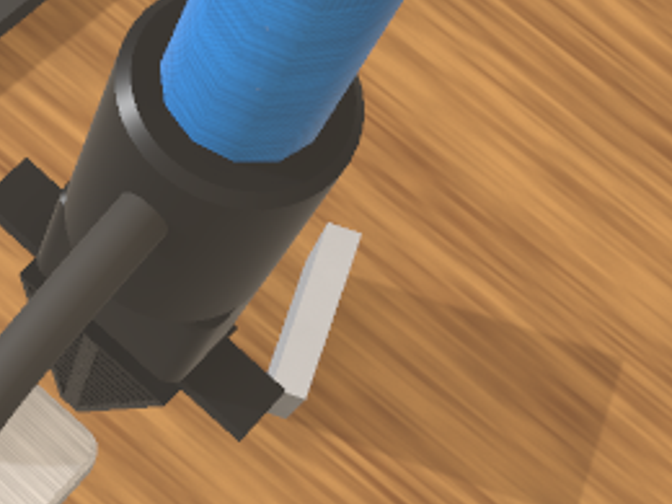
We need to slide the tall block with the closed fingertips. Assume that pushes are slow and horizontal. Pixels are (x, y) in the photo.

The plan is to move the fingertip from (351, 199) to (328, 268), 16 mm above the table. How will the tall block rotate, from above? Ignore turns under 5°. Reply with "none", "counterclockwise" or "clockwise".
none
